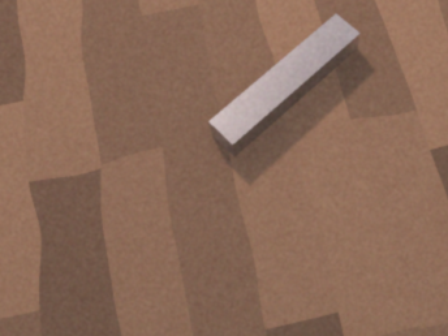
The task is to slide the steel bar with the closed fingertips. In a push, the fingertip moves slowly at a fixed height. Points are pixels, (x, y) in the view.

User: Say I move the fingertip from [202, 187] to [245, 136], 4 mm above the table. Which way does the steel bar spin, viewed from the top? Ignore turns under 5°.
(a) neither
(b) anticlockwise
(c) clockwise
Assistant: a
